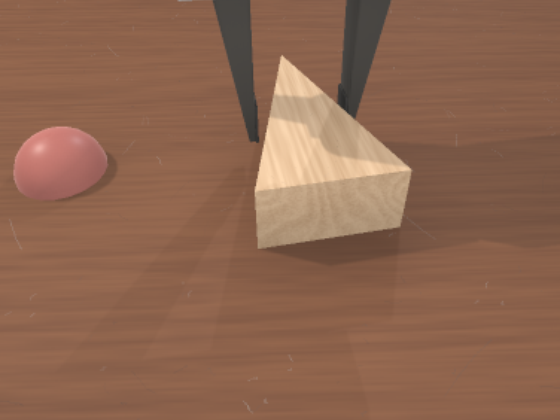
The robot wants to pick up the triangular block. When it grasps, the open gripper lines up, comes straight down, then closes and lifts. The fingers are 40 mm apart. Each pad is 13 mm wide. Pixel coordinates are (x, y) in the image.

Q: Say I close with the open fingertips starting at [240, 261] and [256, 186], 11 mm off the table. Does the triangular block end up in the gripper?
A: No.
